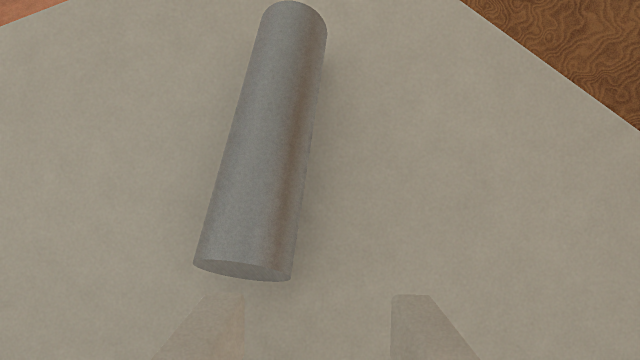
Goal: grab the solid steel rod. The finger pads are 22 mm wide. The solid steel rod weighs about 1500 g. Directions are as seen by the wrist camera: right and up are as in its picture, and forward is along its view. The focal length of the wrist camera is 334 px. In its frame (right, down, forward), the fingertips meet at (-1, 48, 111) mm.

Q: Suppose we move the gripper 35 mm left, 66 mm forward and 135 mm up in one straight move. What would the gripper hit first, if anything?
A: The solid steel rod

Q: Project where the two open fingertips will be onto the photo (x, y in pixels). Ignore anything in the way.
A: (206, 13) and (297, 15)

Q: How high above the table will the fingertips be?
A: 44 mm

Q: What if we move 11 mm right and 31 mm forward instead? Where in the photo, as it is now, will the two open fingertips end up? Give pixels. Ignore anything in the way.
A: (287, 292) and (400, 293)

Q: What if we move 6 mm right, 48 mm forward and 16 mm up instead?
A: (281, 247) and (382, 248)

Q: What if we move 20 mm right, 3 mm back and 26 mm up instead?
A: (303, 247) and (452, 249)
